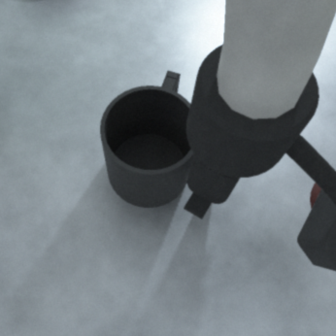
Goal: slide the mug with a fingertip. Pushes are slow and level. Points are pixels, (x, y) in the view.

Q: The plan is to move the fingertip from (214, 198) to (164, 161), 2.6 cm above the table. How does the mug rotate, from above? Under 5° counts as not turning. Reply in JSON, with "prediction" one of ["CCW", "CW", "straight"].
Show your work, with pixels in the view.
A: In the view, it goes mostly left.
The center of mass is at (151, 148). Projected to the push's height, it's at (150, 152).
The push's line passes through the center of mass.
Pushing left, through the center of mass, slides it with almost no turn.
Answer: {"prediction": "straight"}
